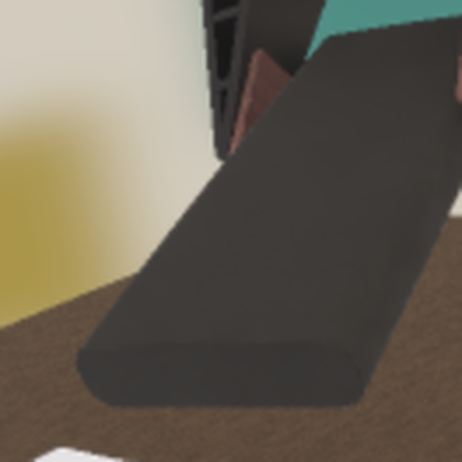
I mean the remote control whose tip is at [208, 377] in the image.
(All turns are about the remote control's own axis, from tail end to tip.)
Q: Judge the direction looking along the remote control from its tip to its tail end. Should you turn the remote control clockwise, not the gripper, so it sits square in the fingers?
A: no

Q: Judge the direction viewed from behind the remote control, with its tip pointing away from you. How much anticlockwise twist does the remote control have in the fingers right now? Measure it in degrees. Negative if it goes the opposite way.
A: 8
